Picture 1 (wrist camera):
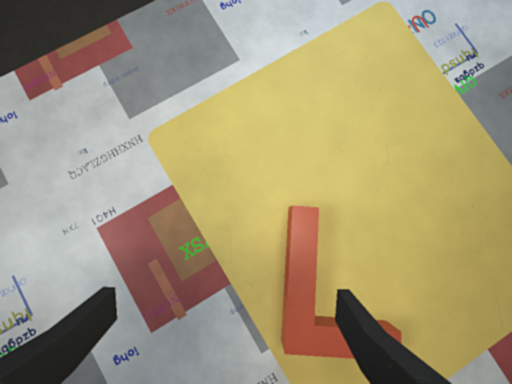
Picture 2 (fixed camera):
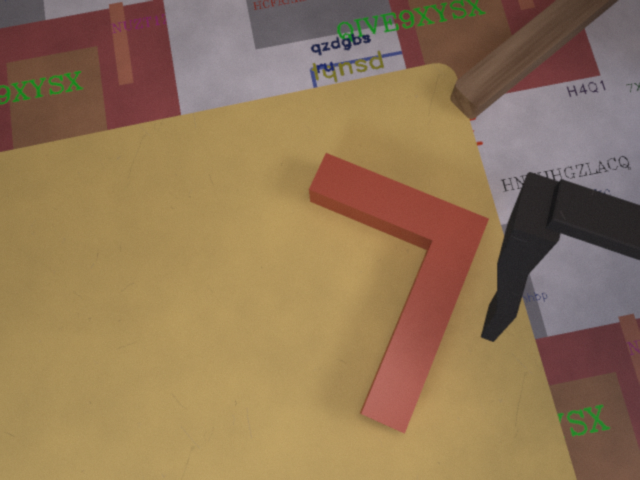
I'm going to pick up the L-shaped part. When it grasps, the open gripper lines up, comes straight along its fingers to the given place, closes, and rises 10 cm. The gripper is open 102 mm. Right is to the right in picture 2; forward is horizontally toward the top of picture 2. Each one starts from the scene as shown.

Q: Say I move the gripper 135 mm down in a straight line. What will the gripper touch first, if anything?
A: Nothing

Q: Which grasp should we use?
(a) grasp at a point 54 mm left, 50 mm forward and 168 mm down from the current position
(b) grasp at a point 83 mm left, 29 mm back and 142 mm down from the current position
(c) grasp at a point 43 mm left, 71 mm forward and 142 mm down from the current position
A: (a)

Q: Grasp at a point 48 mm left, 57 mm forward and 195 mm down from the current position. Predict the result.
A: A finger hits the table on the way in.

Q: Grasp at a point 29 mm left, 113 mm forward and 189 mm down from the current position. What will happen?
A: A finger hits the L-shaped part on the way in.
